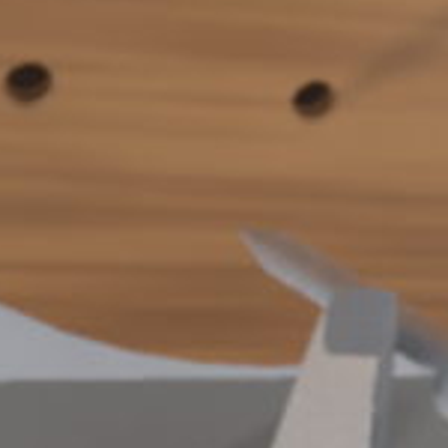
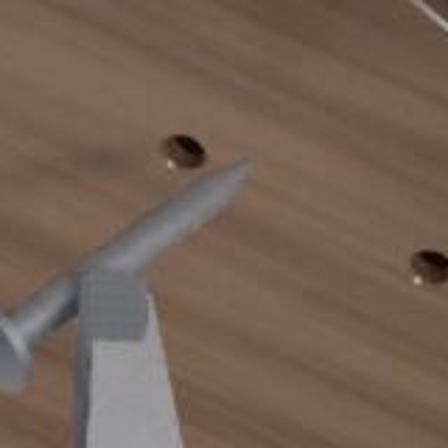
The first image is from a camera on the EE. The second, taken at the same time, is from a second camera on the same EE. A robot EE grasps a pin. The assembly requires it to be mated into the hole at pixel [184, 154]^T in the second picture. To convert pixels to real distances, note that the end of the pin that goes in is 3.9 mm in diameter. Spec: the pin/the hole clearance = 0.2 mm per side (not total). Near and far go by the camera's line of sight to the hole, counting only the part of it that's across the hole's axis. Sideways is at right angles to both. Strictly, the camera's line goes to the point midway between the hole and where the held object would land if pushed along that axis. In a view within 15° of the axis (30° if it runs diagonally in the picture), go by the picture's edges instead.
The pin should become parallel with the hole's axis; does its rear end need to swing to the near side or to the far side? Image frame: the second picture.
near side

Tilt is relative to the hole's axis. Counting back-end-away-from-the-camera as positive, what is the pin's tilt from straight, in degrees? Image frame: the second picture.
12 degrees

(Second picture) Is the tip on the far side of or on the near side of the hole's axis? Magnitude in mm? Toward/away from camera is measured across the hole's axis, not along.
11 mm to the near side

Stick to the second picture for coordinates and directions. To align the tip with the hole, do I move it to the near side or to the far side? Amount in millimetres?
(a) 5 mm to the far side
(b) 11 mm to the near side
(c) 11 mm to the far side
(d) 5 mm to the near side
c

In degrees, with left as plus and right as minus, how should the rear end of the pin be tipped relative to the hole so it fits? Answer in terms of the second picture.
-22°

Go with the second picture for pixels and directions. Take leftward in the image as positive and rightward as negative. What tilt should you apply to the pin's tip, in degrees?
22°
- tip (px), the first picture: (240, 229)
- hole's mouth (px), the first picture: (314, 102)
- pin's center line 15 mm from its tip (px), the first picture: (337, 289)
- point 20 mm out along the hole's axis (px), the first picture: (366, 207)
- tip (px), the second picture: (253, 160)
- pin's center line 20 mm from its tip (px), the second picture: (107, 266)
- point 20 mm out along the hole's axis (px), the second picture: (117, 276)
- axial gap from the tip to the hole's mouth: 8 mm
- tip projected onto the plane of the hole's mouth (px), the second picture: (276, 114)
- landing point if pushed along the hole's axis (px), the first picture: (224, 186)

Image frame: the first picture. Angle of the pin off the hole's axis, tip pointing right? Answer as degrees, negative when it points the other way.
-25

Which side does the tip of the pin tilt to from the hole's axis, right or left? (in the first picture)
left
